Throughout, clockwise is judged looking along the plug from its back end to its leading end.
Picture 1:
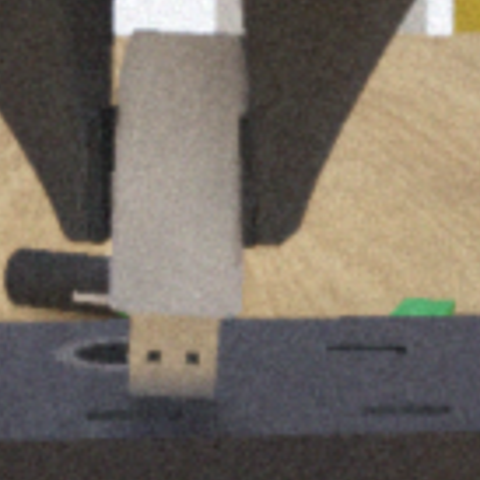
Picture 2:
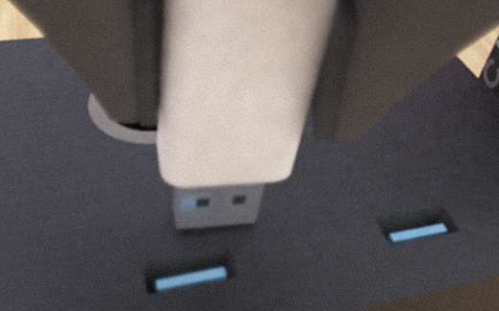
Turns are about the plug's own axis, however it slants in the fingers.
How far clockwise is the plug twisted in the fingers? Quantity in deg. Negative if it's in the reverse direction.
-14.6
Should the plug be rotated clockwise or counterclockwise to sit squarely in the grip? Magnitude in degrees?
Clockwise, 14.6 degrees
